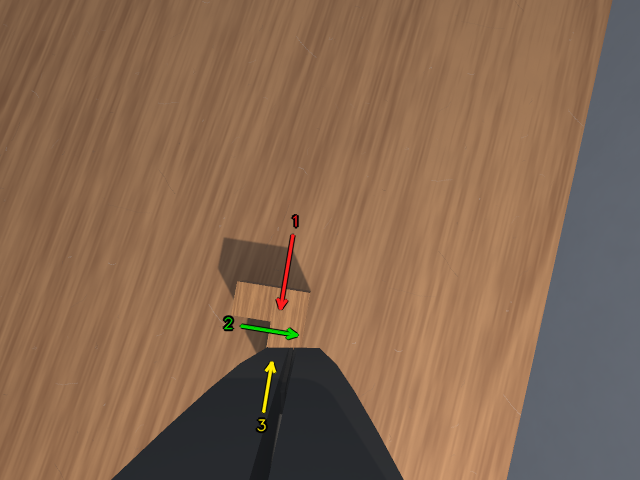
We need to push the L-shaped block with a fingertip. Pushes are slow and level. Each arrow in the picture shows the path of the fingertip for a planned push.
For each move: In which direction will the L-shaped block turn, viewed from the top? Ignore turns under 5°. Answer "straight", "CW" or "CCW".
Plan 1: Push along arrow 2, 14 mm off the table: CCW
